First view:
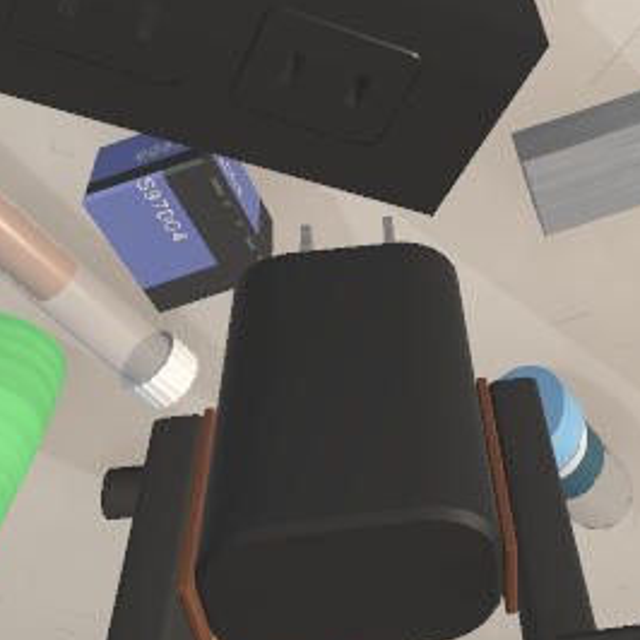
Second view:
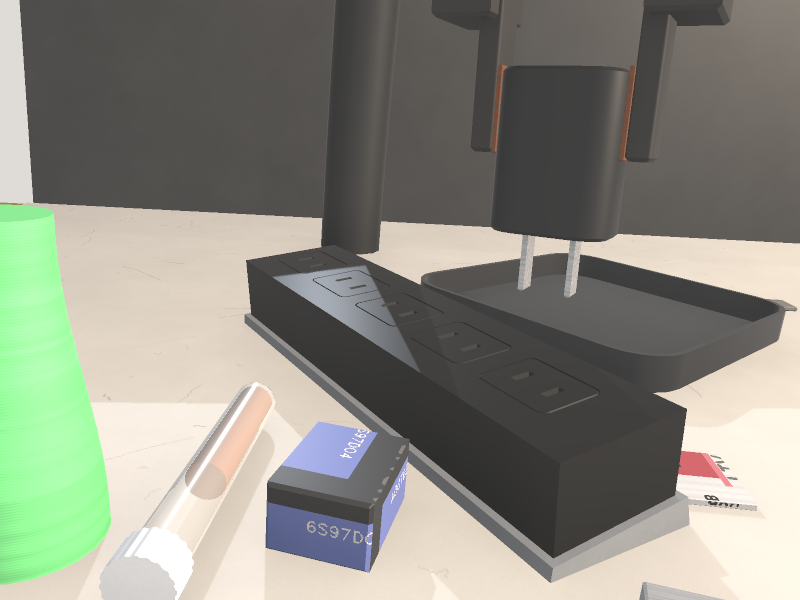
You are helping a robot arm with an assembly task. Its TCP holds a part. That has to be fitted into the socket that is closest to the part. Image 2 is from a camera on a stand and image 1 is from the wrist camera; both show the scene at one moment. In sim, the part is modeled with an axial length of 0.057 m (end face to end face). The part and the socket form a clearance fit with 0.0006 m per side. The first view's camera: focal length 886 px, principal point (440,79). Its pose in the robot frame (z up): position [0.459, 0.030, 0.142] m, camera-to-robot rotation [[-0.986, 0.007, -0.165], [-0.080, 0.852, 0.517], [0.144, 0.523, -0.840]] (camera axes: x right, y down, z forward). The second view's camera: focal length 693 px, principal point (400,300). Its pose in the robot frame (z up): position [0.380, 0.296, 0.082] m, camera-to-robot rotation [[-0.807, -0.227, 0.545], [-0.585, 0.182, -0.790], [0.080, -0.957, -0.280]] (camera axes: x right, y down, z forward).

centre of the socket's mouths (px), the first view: (325,80)
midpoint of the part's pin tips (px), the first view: (348,234)
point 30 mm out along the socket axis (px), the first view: (323,199)
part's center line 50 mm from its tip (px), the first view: (353,531)
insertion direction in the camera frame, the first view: [-0.09, -0.61, 0.79]
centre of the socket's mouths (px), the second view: (537,383)
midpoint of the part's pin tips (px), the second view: (546,292)
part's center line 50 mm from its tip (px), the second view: (567,99)
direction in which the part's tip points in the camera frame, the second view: [-0.05, 0.97, 0.24]
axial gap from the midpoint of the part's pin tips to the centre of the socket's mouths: 31.3 mm
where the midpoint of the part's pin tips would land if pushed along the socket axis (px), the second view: (540,395)
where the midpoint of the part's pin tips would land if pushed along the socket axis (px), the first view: (346,109)
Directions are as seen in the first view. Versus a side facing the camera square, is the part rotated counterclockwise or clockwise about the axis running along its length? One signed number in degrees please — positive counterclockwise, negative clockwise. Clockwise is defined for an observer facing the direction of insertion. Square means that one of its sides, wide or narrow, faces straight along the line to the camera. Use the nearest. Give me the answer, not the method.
5.0
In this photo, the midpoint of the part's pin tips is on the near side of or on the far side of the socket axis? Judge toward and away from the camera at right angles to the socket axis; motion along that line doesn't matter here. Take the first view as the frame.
far side
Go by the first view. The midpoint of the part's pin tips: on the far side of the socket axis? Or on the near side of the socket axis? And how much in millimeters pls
far side, 6.7 mm
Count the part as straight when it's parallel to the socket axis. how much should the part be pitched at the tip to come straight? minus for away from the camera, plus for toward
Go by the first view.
+7.4°
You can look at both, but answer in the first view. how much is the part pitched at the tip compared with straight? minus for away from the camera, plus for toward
-7.4°
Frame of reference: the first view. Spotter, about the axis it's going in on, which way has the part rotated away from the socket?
Counterclockwise
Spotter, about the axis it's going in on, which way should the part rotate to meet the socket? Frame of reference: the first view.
Clockwise
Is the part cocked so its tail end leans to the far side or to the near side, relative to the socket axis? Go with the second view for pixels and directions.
far side
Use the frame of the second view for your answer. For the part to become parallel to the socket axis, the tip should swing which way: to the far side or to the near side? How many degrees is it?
far side, 6.9 degrees
